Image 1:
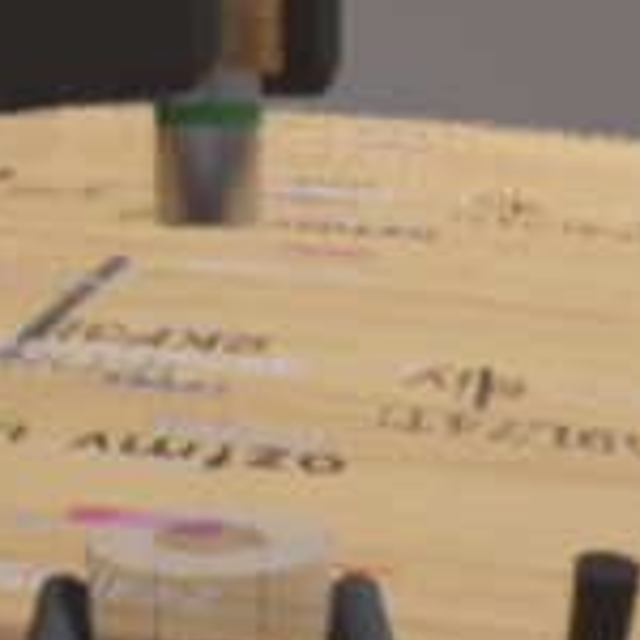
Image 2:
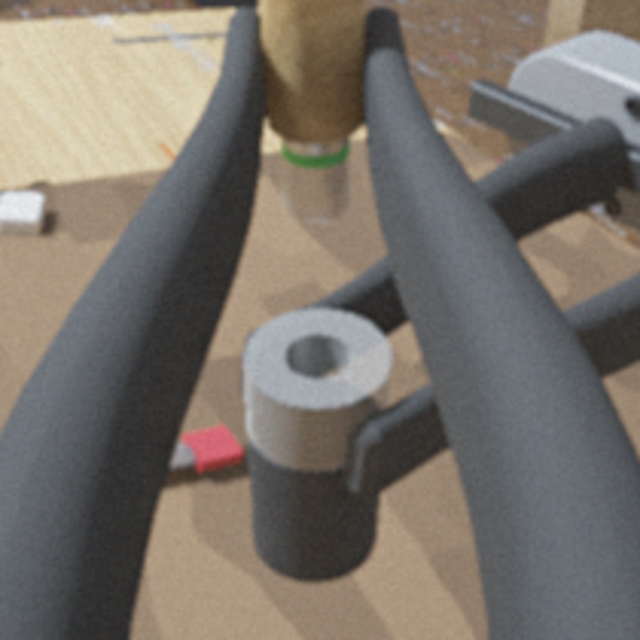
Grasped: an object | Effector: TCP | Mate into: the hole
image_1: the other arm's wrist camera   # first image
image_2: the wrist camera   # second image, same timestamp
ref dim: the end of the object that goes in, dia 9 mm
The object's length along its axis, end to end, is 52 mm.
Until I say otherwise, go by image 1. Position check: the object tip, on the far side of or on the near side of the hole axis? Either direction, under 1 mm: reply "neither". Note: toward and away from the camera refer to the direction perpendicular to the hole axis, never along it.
neither
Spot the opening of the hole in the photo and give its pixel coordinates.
(209, 537)
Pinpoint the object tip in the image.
(208, 224)
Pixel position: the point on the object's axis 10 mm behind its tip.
(206, 106)
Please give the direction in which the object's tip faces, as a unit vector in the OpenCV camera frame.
[0.03, 0.95, 0.32]
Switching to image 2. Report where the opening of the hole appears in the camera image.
(317, 356)
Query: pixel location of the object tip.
(316, 204)
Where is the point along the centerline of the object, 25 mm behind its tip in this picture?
(313, 33)
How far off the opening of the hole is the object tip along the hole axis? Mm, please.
27 mm
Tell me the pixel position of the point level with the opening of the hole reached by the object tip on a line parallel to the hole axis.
(315, 355)
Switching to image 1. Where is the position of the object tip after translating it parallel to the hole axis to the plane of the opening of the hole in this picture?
(212, 536)
